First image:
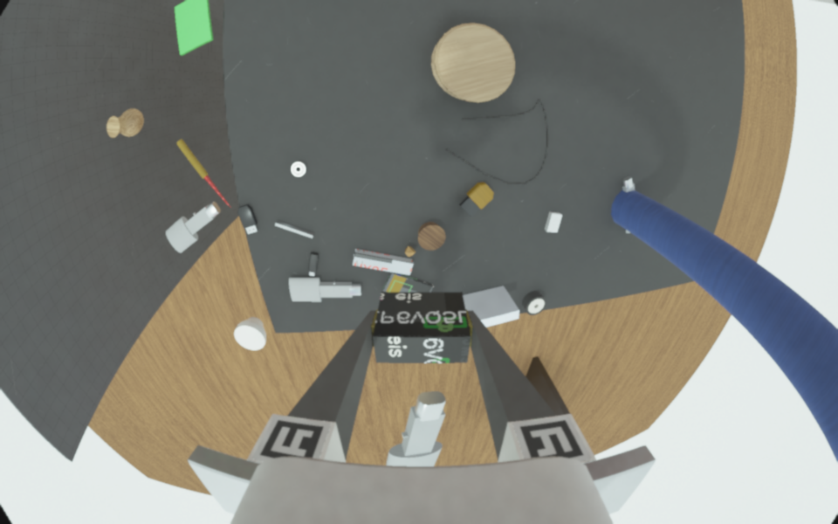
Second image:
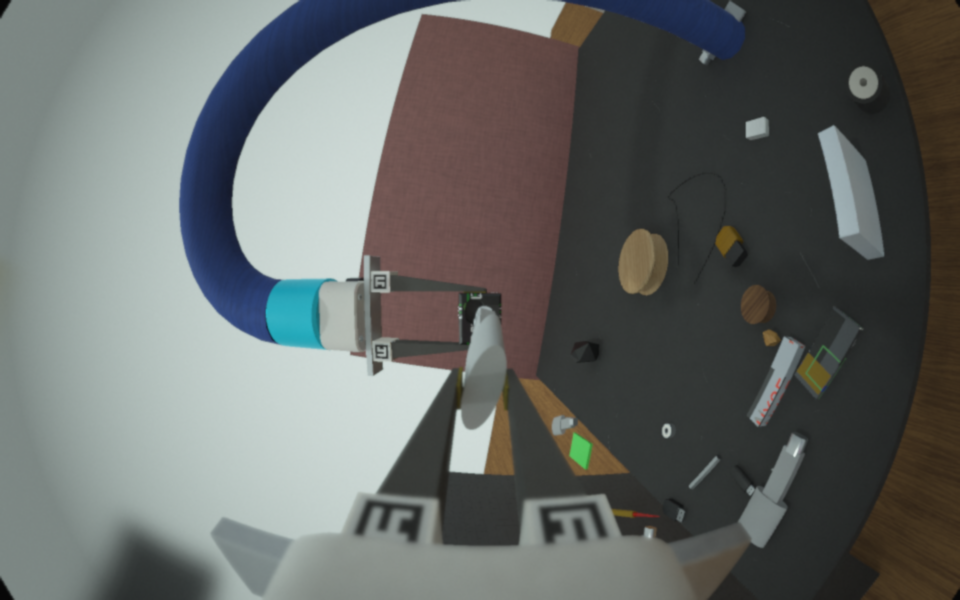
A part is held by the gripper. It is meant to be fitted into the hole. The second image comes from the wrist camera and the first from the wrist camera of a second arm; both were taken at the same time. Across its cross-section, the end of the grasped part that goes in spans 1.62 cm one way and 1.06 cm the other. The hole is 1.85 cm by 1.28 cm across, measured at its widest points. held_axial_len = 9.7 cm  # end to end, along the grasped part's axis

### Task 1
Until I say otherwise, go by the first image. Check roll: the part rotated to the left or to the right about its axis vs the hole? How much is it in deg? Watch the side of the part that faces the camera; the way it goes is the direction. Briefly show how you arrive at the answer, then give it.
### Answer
Across its tip, its midline runs from (419, 399) to (444, 396)
Matched to the hole, that would run from (418, 396) to (445, 399)
So it's rolled about 16° to the right
Answer: right, 16°

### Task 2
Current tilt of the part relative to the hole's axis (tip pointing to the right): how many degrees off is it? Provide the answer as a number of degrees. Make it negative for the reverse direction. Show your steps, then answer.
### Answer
Tip at (432, 397)
50 mm back along its center line: (417, 444)
If it were straight, that would be at (430, 438)
The difference has a component of 12.2 px to the left
At about 1.48 px/mm, that's 12.2 / 1.48 = 8.2 mm
Its back end leans asin(8.2 / 50) = 9° that way, so its tip points to the right
Answer: 9

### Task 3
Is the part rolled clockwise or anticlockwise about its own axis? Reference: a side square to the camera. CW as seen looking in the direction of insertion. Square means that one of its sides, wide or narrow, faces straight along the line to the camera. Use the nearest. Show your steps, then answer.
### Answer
Across its tip, its midline runs from (419, 399) to (444, 396)
Square to the camera, that would run from (418, 394) to (445, 401)
So it's rolled about 30° clockwise
Answer: clockwise

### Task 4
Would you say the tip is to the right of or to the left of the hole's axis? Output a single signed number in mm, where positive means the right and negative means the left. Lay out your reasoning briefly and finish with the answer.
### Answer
Tip at (432, 397), hole at (434, 347)
Gap along the axis ≈ 43.3 mm
Pushed straight in, it lands at (434, 343)
Its miss has a component of 0.4 px to the left
Scale that way ≈ 2.14 px/mm
Offset = 0.4 / 2.14 = 0.2 mm
Answer: -0.2

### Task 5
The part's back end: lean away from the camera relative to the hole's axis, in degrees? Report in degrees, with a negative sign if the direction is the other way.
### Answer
-6

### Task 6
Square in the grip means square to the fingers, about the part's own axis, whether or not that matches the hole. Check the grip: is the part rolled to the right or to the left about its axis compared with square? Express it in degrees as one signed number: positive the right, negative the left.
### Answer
16

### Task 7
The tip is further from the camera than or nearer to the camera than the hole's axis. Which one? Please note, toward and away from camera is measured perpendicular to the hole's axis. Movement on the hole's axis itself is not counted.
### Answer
further

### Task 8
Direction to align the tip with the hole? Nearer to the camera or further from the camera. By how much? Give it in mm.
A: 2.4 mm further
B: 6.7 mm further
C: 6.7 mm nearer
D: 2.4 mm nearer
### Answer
D

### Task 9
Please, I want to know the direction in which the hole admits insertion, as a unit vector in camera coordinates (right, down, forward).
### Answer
[0.00, -0.88, -0.47]

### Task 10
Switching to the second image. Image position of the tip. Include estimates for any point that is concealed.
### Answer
(483, 318)

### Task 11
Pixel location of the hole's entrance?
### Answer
(474, 311)

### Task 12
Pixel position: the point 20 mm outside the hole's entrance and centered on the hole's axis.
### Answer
(476, 314)

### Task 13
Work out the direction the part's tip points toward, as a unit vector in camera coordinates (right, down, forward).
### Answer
[0.00, -0.22, 0.97]

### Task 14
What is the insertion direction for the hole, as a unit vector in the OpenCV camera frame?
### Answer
[-0.10, -0.05, 0.99]

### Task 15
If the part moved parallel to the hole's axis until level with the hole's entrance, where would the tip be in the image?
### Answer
(477, 311)

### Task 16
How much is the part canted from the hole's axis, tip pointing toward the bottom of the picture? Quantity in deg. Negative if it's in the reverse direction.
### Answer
-10
